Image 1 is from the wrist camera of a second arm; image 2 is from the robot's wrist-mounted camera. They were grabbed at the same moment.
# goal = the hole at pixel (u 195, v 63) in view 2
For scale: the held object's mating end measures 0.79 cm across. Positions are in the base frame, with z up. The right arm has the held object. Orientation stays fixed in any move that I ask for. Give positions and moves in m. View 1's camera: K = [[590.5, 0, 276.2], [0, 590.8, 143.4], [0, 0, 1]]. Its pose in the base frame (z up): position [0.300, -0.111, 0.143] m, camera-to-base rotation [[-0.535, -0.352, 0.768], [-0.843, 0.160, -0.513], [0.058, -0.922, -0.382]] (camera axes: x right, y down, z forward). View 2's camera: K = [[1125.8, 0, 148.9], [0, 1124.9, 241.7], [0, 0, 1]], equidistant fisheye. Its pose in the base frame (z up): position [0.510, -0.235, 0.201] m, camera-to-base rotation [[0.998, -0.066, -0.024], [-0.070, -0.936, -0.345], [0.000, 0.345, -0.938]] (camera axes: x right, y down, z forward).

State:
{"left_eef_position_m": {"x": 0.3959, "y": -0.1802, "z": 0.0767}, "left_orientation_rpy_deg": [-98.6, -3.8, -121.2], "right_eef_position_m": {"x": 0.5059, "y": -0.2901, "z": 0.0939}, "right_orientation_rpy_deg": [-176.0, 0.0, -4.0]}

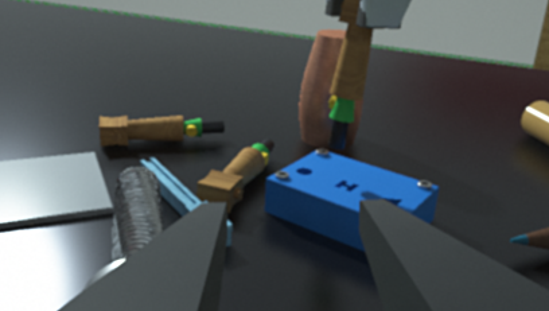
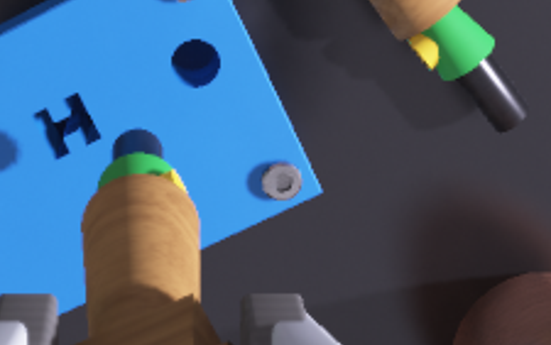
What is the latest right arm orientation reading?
[-176.0, 0.0, -4.0]
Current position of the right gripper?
{"x": 0.5059, "y": -0.2901, "z": 0.0939}
